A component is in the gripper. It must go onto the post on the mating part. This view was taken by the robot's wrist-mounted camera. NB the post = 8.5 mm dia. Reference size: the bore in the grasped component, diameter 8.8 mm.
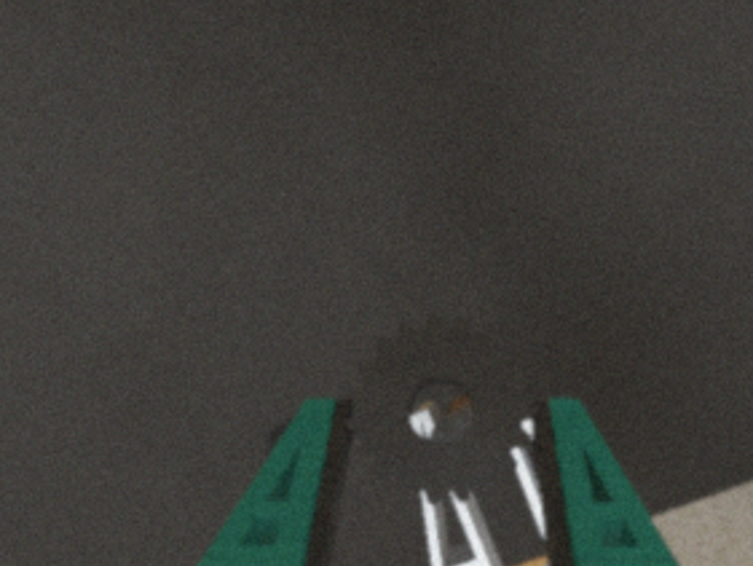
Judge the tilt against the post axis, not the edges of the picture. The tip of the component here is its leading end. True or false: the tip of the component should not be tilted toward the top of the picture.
False

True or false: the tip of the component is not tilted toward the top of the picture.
True

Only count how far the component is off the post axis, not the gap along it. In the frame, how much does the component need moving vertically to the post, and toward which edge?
4.4 mm, toward the bottom edge

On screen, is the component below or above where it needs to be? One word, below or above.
above

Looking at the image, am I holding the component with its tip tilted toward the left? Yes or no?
Yes

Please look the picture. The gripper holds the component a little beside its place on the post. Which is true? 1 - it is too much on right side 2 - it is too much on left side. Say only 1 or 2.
2

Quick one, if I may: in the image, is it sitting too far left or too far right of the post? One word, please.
left
